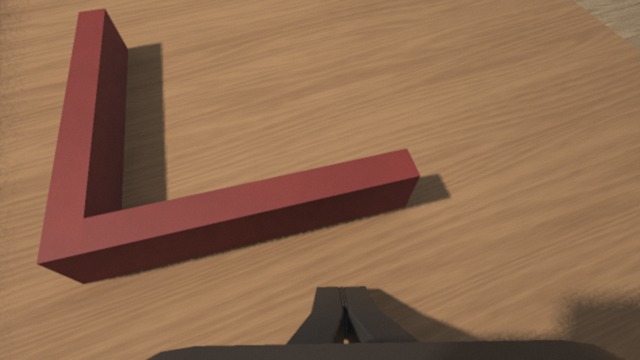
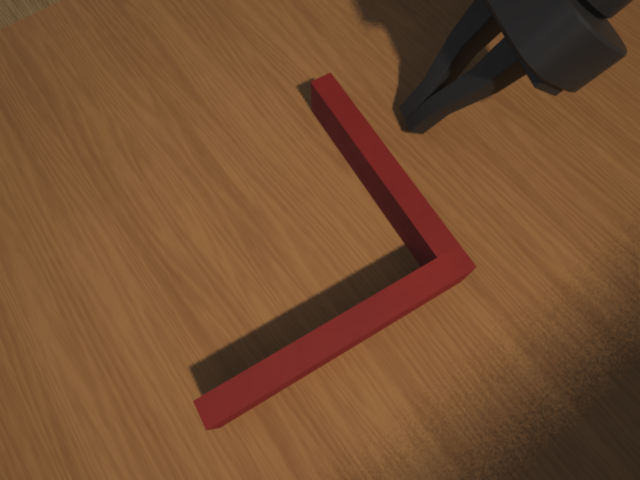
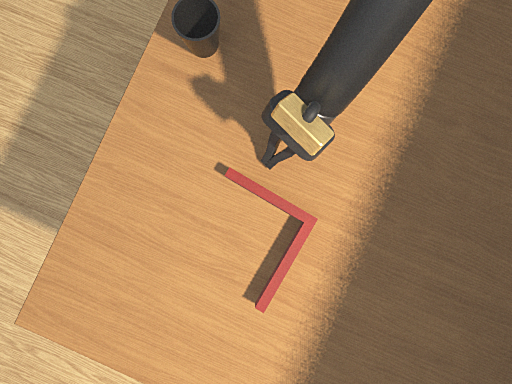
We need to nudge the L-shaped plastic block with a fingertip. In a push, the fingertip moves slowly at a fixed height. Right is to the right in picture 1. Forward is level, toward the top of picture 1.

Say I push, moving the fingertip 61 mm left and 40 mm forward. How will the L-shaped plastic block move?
It slides along with almost no turn.
